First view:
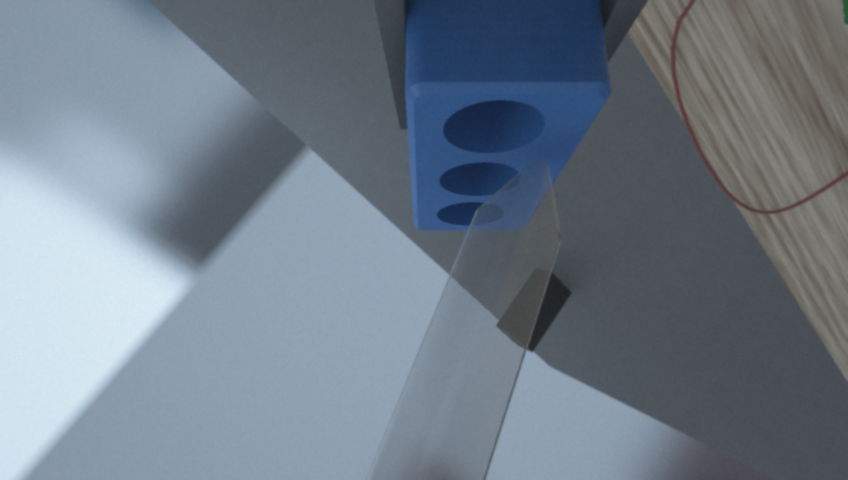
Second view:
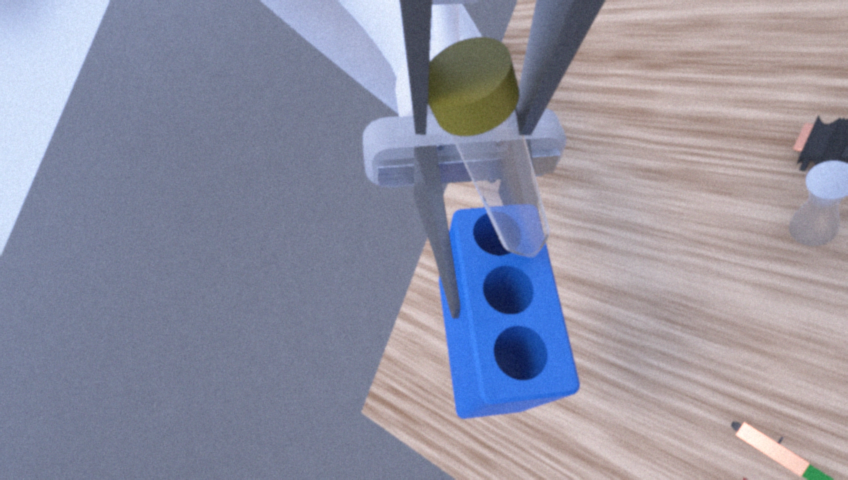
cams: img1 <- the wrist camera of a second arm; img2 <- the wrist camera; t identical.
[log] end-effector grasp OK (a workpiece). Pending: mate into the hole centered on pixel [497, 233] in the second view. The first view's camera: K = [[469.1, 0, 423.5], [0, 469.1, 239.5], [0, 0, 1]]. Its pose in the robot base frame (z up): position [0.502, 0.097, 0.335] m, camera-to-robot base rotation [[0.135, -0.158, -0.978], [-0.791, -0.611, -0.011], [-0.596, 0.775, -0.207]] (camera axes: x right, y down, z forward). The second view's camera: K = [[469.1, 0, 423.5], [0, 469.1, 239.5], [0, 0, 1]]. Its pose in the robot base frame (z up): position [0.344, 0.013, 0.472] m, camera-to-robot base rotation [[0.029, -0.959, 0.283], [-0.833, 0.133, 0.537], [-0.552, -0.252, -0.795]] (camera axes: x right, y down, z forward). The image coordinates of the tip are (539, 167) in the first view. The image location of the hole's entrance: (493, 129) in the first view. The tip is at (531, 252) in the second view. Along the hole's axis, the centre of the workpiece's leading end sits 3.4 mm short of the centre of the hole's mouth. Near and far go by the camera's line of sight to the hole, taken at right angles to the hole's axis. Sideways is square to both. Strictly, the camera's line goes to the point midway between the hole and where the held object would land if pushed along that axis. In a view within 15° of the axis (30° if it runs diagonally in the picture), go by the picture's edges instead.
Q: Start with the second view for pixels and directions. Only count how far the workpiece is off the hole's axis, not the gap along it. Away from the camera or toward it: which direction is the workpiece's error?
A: Toward the camera.
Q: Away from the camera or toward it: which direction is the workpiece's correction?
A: Away from the camera.
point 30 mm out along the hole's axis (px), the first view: (500, 262)
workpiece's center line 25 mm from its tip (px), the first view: (506, 255)
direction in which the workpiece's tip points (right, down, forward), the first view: [0.38, -0.83, 0.40]
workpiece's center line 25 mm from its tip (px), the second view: (521, 224)
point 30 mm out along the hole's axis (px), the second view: (511, 200)
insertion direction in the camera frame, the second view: [-0.05, 0.41, 0.91]
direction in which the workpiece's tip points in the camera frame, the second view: [0.35, 0.47, 0.81]
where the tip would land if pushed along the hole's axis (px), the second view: (529, 255)
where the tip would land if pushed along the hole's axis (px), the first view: (538, 155)
